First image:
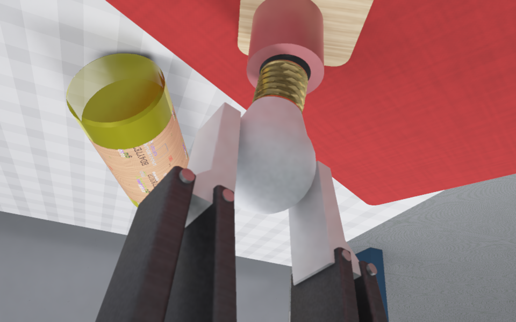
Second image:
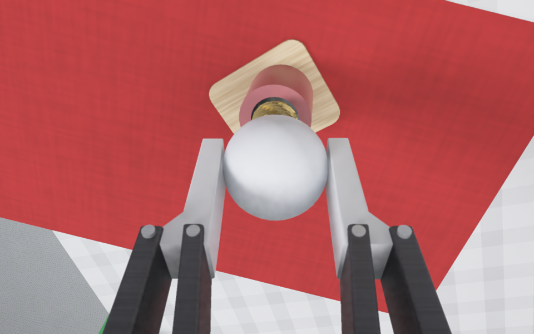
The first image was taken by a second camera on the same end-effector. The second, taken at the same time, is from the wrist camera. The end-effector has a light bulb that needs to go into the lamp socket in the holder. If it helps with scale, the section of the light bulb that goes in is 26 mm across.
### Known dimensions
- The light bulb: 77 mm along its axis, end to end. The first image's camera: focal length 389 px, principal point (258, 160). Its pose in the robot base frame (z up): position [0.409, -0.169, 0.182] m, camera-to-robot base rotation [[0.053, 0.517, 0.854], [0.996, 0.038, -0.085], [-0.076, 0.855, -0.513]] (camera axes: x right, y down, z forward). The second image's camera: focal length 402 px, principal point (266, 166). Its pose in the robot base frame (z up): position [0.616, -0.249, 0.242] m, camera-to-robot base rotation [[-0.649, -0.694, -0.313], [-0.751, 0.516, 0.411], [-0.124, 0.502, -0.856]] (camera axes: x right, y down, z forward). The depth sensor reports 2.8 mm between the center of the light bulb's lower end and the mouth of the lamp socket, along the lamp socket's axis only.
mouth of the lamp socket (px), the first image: (284, 73)
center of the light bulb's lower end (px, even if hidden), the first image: (284, 76)
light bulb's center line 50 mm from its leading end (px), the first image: (266, 155)
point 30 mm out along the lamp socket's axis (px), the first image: (282, 118)
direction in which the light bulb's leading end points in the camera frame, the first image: [0.19, -0.83, 0.53]
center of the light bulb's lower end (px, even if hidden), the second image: (275, 121)
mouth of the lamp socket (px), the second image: (274, 119)
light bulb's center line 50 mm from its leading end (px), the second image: (275, 162)
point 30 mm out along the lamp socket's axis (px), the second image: (268, 144)
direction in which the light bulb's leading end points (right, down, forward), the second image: [0.02, -0.46, 0.89]
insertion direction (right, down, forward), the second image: [0.12, -0.50, 0.86]
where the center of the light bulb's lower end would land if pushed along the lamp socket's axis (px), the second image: (275, 119)
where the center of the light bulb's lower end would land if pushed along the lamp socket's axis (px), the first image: (284, 73)

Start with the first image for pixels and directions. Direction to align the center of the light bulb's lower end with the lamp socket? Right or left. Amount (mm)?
right, 0.4 mm

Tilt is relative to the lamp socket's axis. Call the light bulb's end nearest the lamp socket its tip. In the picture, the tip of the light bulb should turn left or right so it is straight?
left

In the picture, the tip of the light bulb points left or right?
right

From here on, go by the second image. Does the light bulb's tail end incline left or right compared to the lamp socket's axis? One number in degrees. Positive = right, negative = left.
5

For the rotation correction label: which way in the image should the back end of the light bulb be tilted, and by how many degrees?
Left, 5°
